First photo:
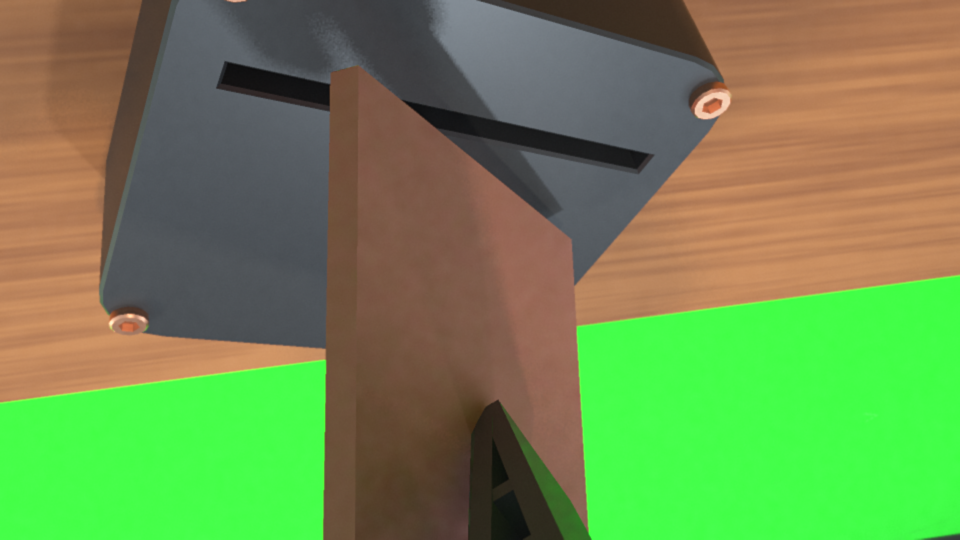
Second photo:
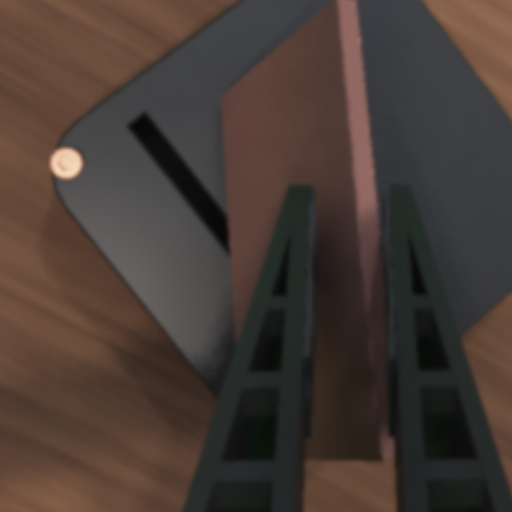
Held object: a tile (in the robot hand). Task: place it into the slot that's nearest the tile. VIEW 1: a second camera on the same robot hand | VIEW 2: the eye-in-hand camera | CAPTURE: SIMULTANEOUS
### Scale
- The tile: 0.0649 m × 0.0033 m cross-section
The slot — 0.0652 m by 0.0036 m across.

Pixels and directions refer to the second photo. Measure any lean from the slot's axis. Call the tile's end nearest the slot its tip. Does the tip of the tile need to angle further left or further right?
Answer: Further right
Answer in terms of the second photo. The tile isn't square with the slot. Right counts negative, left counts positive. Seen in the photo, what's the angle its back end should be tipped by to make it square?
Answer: 17°
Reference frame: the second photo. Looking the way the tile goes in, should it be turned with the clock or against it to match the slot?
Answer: Against it
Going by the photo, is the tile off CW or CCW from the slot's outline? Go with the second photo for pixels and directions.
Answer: It's off 37° CW.
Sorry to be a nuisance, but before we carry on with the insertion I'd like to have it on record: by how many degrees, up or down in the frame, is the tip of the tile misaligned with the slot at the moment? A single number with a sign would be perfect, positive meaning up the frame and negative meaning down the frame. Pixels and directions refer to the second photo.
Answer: -14°
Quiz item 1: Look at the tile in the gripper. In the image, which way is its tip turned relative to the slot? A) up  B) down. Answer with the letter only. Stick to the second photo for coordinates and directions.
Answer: B
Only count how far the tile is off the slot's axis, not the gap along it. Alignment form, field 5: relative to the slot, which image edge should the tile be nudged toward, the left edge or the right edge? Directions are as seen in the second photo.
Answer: Right edge
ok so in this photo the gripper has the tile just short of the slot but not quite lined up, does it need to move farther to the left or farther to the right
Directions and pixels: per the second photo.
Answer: farther to the right
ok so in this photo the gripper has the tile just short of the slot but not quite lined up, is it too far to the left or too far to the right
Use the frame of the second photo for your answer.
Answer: too far to the left
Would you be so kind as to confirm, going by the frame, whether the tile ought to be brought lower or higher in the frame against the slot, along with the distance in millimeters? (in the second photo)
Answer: Higher, 1.4 mm
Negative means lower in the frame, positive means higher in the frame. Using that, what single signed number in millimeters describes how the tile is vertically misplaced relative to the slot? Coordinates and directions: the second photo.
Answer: -1.4 mm
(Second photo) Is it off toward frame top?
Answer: No
